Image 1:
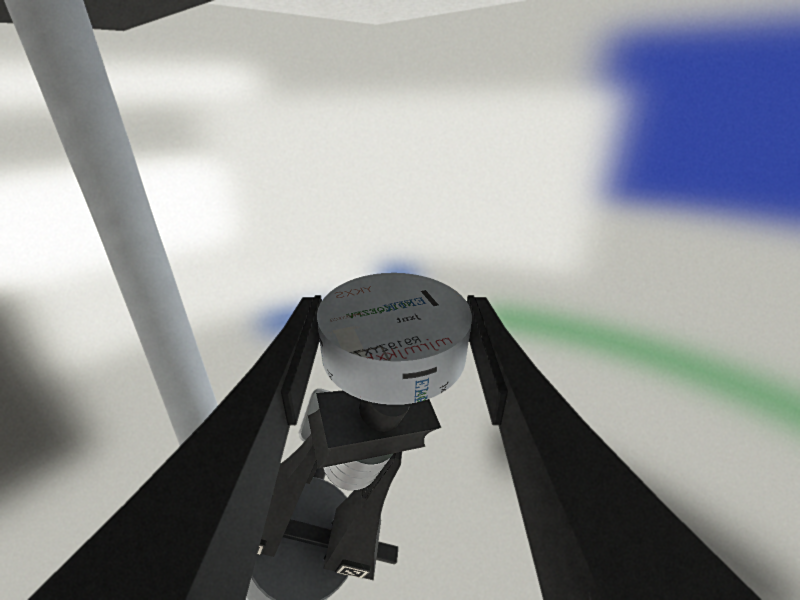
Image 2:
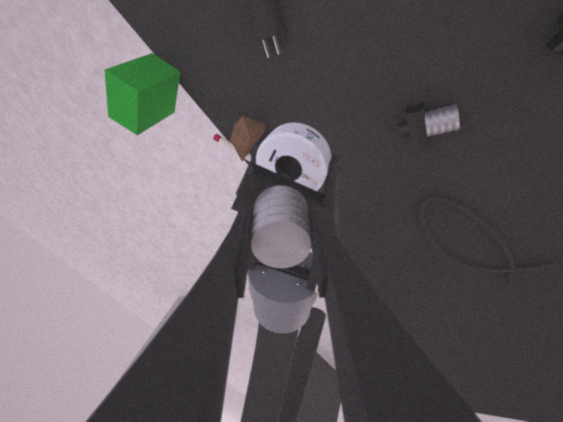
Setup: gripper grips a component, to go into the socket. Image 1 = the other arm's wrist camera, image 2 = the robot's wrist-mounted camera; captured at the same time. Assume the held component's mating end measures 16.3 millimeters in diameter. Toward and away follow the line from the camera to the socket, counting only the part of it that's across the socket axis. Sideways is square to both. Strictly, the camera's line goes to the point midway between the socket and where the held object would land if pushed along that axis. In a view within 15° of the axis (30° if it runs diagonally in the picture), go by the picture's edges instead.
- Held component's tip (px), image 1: (389, 396)
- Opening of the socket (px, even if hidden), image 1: (395, 353)
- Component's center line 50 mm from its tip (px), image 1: (352, 458)
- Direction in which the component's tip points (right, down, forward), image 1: [0.33, -0.70, -0.63]
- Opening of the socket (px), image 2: (288, 168)
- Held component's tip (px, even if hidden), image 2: (280, 186)
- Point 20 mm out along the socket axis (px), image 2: (277, 185)
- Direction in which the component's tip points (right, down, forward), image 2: [0.01, -0.52, 0.86]
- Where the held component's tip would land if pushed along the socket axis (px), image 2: (290, 169)
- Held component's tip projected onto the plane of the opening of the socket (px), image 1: (389, 354)
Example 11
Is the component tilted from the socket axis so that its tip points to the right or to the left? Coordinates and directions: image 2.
Left
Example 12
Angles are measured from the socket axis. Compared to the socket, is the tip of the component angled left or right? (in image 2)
Left.
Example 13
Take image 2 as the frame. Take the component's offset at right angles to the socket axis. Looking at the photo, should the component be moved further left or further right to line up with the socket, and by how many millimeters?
Further left, 1.9 mm
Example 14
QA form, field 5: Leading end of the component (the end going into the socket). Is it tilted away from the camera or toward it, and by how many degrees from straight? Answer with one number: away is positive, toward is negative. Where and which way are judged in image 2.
16°
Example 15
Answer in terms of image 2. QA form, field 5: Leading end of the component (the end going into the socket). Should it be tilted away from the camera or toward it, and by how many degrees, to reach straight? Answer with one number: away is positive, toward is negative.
-16°
